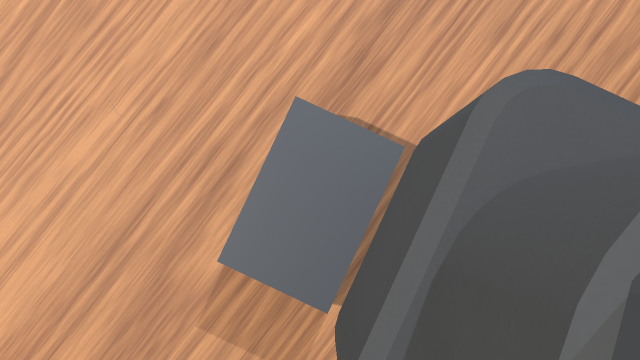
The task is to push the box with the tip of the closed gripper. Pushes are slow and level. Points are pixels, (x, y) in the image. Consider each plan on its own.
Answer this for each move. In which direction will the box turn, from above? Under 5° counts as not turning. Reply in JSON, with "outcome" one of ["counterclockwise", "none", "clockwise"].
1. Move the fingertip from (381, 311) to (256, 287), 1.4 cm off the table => {"outcome": "clockwise"}
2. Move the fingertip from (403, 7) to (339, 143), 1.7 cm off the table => {"outcome": "none"}
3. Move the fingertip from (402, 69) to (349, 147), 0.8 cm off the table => {"outcome": "none"}
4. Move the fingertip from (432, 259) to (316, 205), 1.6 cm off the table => {"outcome": "none"}
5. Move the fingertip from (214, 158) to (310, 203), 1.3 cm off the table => {"outcome": "none"}
